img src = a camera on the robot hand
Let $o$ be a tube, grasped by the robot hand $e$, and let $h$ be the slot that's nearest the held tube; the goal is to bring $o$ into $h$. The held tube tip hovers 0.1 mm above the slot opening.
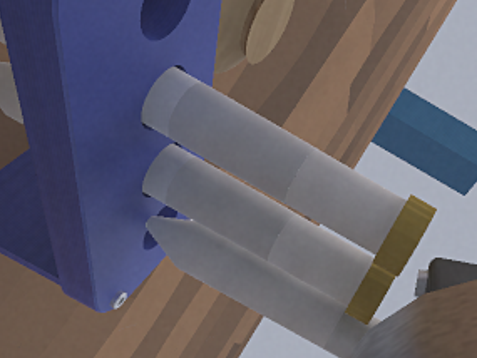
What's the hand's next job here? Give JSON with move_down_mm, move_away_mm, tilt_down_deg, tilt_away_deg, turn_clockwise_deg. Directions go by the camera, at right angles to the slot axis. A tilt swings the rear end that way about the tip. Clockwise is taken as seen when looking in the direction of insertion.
{"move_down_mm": -0.4, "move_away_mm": 7.7, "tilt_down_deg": 0, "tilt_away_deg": 0, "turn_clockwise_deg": 0}
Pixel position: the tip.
(149, 221)
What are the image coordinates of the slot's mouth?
(161, 226)
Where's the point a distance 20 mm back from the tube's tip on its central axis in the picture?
(236, 270)
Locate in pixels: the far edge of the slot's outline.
(169, 230)
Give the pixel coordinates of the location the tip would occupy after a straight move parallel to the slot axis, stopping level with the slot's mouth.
(148, 221)
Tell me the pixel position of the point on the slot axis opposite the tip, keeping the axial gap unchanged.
(161, 226)
